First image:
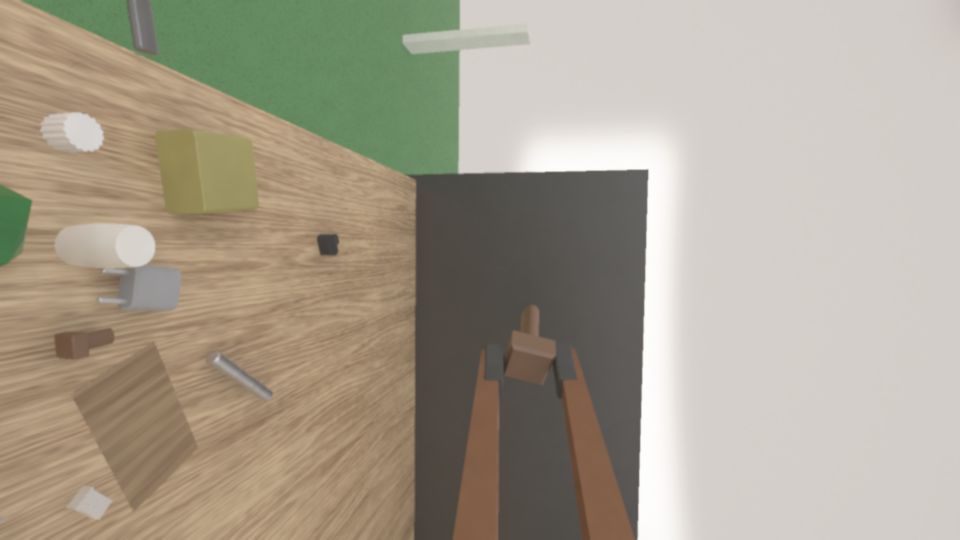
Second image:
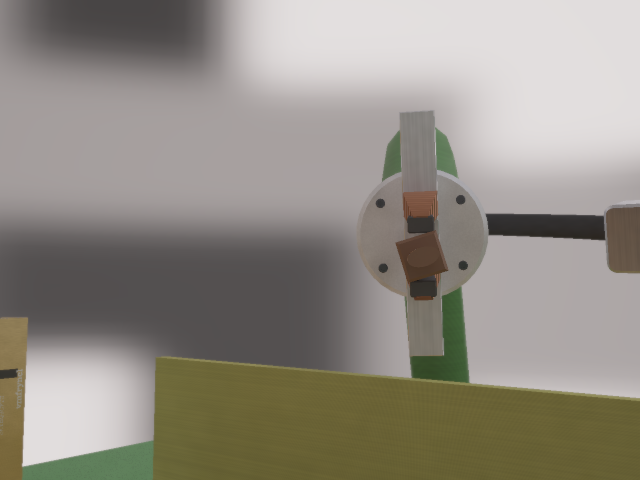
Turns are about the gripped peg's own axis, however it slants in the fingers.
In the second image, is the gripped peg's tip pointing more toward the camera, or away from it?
toward

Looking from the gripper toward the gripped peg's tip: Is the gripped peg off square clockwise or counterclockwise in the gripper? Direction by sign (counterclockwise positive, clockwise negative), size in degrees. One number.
-15.0

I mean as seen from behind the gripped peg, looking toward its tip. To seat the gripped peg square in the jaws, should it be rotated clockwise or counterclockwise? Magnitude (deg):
15.0 deg counterclockwise
